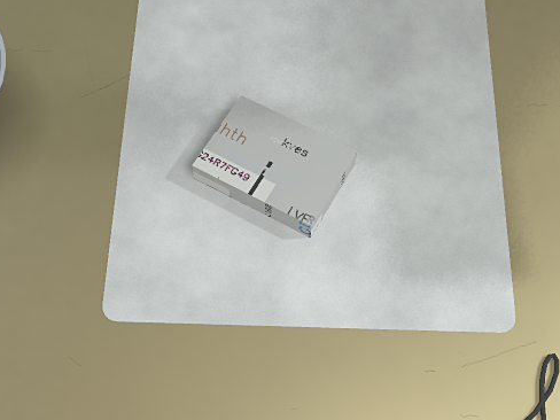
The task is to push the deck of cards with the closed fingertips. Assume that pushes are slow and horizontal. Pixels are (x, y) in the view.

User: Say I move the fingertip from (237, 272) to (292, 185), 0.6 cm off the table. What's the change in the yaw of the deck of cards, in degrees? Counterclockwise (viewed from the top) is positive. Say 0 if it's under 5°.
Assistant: 39
